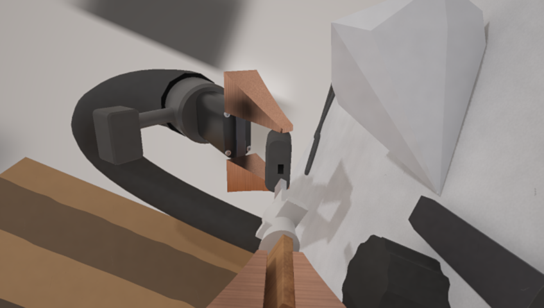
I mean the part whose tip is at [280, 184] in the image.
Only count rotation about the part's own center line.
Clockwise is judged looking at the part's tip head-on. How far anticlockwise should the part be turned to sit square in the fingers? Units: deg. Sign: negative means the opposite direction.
-28

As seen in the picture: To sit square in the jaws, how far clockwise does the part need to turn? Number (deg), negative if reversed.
-28
